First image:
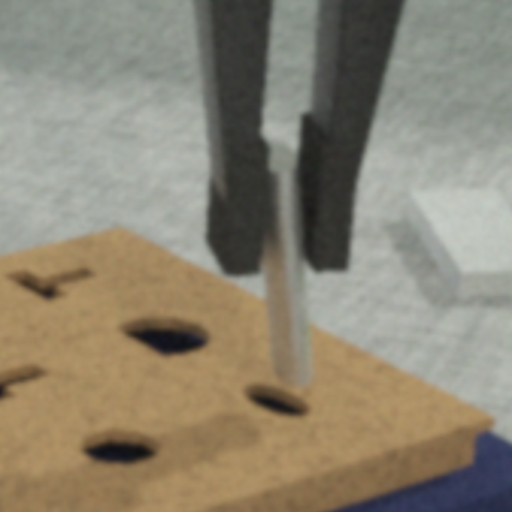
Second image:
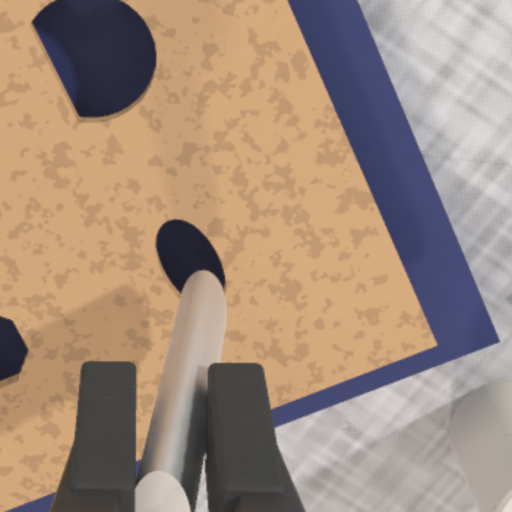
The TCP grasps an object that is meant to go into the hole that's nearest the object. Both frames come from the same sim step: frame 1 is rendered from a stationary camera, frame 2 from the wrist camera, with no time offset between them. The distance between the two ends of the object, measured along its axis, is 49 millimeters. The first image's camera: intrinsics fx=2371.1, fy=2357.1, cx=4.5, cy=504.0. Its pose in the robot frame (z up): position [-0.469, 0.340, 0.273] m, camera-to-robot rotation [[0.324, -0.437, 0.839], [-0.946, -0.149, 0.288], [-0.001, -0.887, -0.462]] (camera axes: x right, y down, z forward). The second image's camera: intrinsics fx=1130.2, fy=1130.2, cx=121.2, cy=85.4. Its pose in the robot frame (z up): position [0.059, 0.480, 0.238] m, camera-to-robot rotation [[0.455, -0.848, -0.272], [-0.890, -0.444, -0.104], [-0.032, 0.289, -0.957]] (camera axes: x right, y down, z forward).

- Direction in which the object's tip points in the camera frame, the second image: [0.18, -0.36, 0.92]
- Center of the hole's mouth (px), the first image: (276, 400)
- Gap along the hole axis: 9.3 mm
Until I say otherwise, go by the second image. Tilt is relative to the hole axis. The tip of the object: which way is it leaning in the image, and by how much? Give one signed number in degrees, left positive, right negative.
-9°
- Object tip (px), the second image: (202, 313)
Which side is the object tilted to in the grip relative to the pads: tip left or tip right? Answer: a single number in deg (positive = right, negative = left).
+9
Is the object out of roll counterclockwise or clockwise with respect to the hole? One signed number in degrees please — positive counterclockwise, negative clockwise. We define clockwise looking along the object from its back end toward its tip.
-25
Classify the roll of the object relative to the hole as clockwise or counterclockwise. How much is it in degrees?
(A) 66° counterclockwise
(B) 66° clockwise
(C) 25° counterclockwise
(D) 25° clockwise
D
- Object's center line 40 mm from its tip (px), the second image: (170, 474)
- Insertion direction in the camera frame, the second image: [0.03, -0.29, 0.96]
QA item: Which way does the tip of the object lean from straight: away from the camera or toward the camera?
The tip leans 4° toward the camera.
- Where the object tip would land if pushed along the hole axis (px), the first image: (289, 407)
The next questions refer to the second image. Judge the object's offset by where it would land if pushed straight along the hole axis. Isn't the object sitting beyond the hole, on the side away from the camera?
Yes
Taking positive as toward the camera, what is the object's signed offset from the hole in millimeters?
-4.3 mm
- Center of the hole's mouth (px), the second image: (190, 266)
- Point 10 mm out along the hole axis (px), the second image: (192, 292)
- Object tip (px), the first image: (292, 368)
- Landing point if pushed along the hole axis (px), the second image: (201, 287)
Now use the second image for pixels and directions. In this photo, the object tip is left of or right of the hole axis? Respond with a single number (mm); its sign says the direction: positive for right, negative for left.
+1.5
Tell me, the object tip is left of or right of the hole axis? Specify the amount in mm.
Right, 1.5 mm
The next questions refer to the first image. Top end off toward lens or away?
toward
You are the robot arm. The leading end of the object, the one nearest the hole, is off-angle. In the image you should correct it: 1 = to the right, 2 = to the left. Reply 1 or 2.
2
